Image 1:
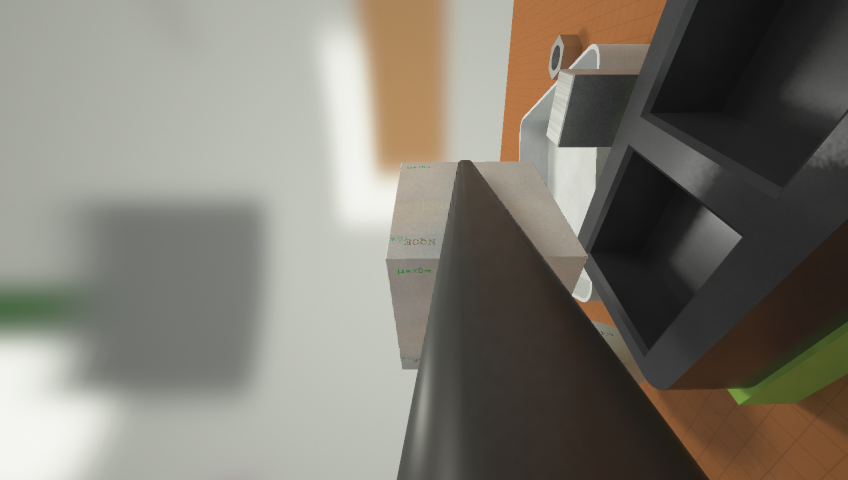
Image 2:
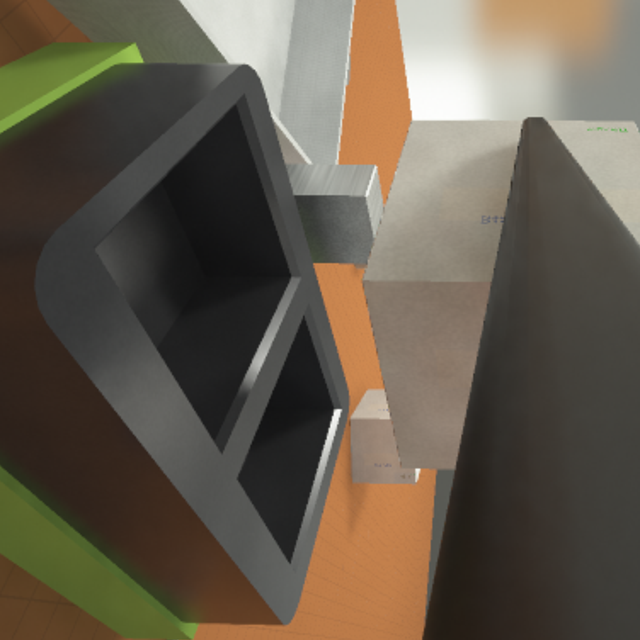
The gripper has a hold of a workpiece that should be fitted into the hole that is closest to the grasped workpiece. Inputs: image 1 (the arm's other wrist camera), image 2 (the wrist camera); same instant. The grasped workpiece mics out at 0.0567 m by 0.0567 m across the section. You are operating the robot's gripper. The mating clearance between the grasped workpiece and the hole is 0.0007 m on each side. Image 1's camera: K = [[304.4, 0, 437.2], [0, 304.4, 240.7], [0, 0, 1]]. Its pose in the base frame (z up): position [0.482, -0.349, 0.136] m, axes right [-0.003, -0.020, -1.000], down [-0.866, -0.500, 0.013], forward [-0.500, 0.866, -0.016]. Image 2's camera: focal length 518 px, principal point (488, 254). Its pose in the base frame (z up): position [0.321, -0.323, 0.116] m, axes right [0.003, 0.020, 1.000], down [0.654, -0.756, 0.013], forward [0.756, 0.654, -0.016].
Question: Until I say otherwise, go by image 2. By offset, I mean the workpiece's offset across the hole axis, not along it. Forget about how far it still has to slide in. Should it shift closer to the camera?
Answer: No
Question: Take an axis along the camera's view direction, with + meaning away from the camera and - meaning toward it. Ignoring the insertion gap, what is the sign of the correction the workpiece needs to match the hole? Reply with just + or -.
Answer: +
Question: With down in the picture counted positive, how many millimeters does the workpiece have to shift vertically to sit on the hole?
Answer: -4.3 mm
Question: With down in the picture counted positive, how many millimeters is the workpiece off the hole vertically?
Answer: 4.3 mm
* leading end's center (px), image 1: (536, 260)
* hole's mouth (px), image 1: (636, 247)
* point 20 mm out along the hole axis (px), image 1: (587, 248)
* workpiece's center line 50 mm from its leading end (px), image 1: (408, 262)
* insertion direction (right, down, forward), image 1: [1.00, -0.01, 0.02]
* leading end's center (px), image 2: (406, 288)
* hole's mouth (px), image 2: (233, 267)
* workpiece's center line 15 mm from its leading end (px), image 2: (471, 289)
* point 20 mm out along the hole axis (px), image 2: (316, 268)
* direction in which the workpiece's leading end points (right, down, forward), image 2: [-1.00, -0.01, 0.02]
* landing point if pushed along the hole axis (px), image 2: (221, 285)
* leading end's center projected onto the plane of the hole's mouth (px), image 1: (644, 259)
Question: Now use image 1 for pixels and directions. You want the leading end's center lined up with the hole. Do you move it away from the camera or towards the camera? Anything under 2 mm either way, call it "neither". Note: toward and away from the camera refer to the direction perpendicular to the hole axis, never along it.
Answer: away
